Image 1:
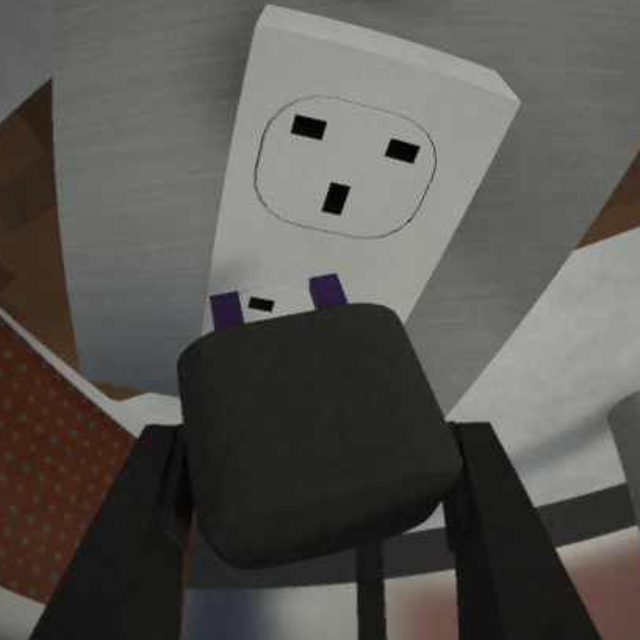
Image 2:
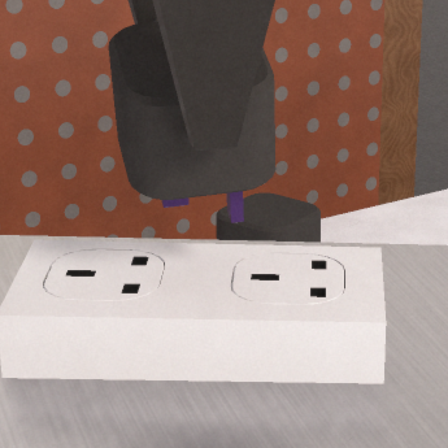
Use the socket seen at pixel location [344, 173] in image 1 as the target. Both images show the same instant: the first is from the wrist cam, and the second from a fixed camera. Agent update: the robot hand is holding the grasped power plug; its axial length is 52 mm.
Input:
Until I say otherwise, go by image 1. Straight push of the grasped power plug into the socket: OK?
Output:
No. Swing the grasped power plug's tail end 15.2 deg to the left and 3.3 deg toward the viewer, pivoting on its tip. Twist it 14.5 deg clockwise, as seen from its tail end. Move the grasped power plug 14.6 mm to the right and 26.0 mm toward the viewer. Then push it straight in.
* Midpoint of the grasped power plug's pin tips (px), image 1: [276, 316]
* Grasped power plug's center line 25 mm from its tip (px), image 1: [300, 407]
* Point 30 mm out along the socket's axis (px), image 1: [348, 255]
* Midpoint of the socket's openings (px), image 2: [288, 277]
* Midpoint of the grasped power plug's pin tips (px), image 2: [199, 200]
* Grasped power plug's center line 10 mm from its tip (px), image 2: [197, 174]
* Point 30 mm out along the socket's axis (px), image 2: [288, 188]
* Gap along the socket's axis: 21.9 mm
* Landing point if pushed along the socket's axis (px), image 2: [200, 264]
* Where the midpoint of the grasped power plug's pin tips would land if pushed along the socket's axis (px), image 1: [282, 255]

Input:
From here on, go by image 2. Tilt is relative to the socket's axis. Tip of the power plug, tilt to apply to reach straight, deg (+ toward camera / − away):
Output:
15.6°
